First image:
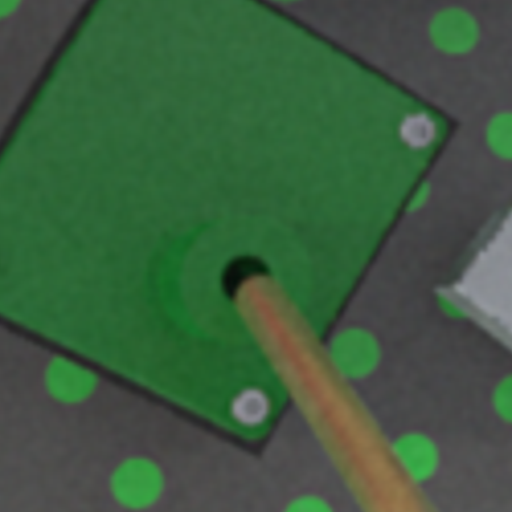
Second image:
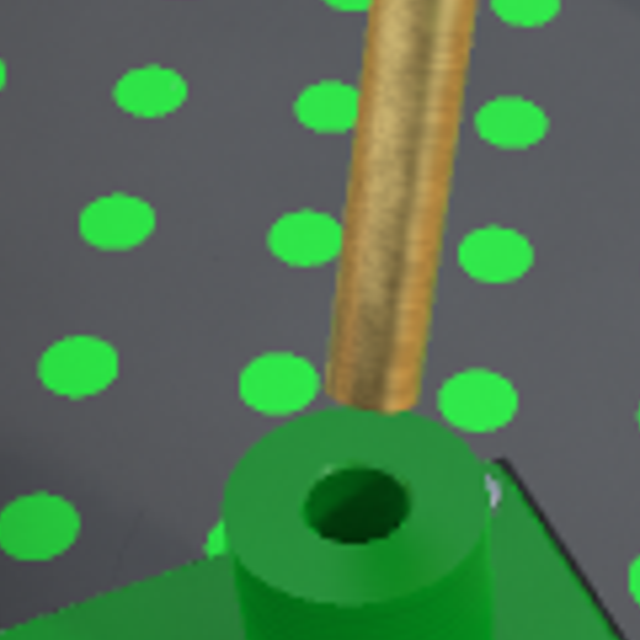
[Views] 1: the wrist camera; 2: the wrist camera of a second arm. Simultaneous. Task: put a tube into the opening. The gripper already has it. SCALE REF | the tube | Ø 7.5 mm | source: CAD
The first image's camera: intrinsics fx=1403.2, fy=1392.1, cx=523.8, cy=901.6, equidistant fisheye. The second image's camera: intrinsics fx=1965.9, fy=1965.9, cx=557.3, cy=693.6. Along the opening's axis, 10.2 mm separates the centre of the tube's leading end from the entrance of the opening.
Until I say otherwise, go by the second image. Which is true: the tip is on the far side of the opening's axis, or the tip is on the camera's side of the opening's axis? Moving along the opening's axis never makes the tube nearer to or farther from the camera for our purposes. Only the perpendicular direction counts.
far side
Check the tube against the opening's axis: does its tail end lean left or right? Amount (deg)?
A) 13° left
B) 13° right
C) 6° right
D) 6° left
B
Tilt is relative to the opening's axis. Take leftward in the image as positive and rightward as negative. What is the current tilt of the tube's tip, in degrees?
13°
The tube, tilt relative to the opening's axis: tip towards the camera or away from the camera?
towards
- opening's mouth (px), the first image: (247, 280)
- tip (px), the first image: (259, 297)
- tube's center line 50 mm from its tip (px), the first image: (367, 461)
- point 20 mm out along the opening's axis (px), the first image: (277, 279)
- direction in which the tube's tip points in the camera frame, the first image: [-0.41, -0.74, 0.54]
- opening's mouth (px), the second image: (356, 500)
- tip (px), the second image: (371, 392)
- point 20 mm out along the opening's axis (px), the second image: (334, 317)
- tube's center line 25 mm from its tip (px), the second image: (414, 70)
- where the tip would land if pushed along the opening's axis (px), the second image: (380, 482)
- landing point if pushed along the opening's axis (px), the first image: (245, 296)
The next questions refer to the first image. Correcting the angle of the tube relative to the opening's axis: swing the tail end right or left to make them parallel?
left
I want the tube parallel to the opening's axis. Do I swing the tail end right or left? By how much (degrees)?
left, 3°
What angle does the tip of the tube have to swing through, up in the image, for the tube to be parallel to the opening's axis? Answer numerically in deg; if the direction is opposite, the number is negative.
-25
